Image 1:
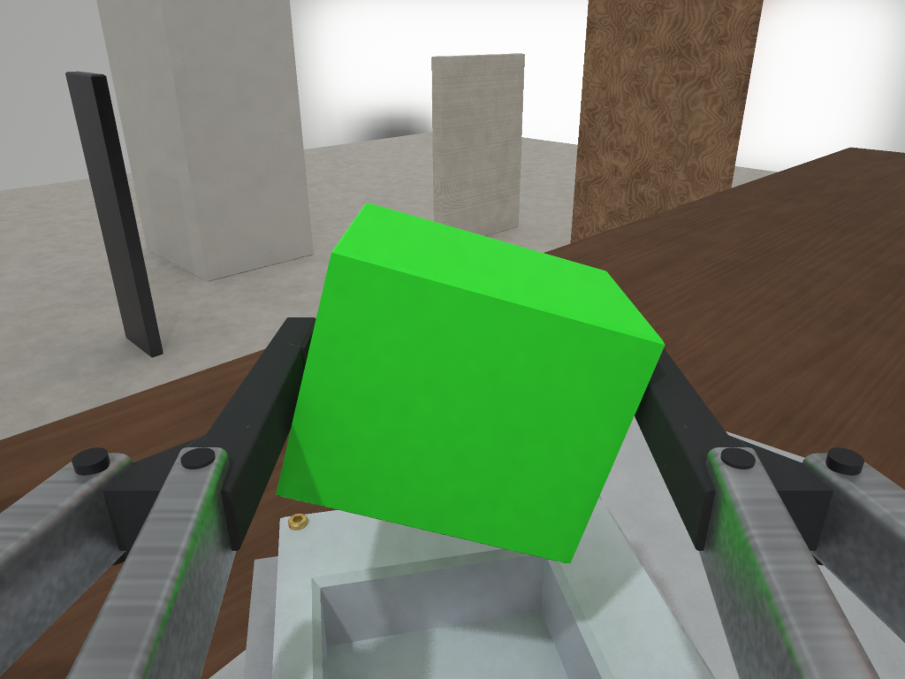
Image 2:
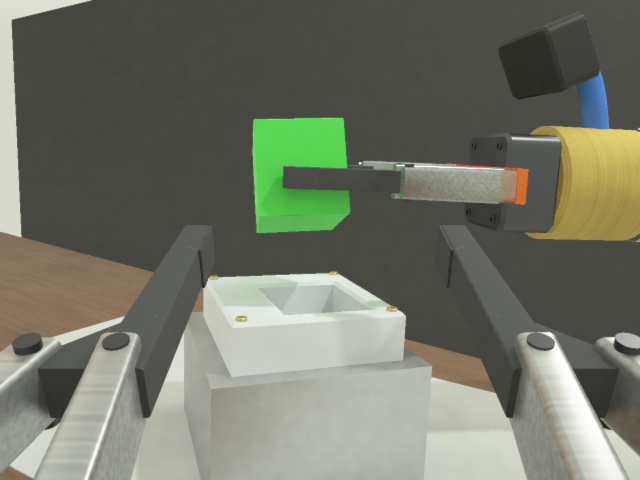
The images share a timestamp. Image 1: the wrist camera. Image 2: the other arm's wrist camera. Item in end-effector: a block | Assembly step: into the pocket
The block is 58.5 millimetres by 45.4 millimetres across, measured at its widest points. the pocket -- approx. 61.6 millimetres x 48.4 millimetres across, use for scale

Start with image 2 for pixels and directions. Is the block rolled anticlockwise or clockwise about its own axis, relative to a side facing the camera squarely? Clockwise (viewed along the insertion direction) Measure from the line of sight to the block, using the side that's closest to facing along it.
Anticlockwise
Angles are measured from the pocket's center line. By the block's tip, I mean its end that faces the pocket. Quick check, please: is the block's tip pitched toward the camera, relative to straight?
Yes
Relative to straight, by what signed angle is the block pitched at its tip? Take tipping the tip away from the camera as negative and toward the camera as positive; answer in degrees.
+16°
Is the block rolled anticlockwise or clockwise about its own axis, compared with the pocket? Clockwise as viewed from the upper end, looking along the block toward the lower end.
Clockwise
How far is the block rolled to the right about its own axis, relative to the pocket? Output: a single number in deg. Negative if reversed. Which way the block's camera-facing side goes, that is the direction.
-12
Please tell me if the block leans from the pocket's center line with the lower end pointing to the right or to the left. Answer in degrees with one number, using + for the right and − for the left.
6
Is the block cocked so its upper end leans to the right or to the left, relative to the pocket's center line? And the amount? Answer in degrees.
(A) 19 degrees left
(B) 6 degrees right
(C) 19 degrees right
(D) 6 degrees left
D
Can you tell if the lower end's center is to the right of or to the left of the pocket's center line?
Left
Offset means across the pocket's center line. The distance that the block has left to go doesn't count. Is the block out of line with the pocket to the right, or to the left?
left
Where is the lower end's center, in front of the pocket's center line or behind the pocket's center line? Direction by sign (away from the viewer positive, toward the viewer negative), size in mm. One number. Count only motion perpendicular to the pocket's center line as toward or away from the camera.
-6
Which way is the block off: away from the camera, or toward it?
toward
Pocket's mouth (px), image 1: (453, 637)
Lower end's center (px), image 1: (429, 468)
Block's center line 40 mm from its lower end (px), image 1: (481, 305)
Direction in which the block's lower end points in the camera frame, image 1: [-0.28, 0.90, 0.34]
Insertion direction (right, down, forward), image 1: [0.00, 0.91, 0.42]
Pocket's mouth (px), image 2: (313, 295)
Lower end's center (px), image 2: (299, 224)
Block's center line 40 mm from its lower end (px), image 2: (295, 152)
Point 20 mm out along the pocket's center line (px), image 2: (314, 261)
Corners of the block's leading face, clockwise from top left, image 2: (259, 217), (348, 213), (331, 229), (257, 233)
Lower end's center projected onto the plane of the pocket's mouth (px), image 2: (296, 298)
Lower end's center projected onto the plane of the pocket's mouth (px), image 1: (432, 605)
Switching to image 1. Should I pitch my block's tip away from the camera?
Yes.
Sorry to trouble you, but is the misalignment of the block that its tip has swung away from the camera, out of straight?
No
